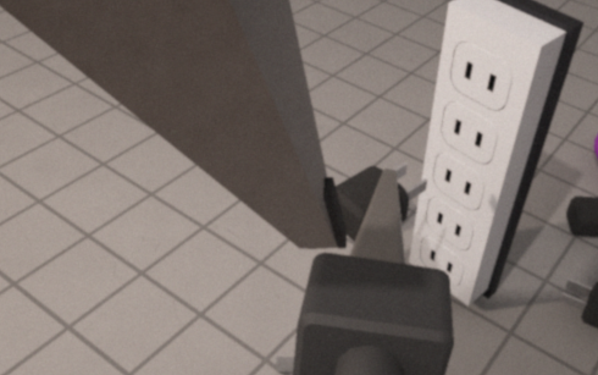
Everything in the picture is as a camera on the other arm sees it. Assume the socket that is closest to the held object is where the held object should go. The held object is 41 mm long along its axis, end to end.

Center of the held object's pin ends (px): (416, 175)
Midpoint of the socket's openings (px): (468, 133)
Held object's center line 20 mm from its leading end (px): (382, 196)
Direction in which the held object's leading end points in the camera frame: [0.74, -0.48, 0.48]
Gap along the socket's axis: 38.5 mm
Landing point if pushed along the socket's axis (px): (469, 140)
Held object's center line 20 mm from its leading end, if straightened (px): (385, 196)

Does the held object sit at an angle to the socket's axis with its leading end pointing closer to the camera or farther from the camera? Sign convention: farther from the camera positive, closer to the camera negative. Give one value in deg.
-4.5

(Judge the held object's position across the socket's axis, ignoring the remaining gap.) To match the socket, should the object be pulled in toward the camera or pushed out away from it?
Pulled in

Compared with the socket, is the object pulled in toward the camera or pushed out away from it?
Pushed out

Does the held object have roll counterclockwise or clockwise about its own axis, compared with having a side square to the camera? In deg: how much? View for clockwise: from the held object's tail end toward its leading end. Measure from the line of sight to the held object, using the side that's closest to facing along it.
33.0° counterclockwise
